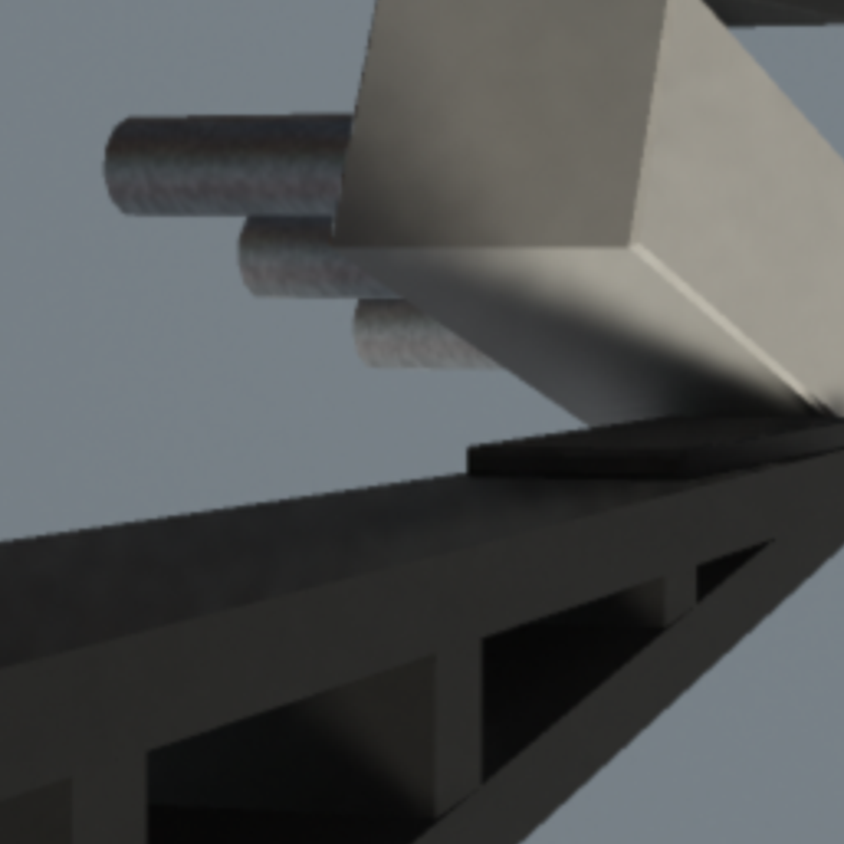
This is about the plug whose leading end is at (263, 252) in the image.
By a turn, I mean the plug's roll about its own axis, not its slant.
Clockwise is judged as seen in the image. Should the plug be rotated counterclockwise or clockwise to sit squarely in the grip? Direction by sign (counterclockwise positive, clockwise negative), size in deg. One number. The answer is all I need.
+20
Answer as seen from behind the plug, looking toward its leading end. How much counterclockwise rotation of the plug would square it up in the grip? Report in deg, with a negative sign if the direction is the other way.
+20
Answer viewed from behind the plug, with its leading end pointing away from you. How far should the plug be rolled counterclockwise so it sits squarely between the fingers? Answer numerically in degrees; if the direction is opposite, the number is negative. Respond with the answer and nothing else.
+20
